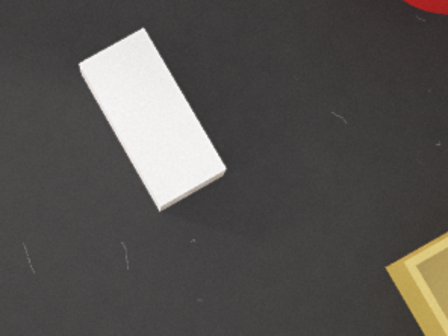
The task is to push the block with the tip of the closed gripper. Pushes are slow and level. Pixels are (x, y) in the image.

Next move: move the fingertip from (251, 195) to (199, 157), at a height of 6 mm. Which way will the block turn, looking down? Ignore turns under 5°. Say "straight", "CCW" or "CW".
straight
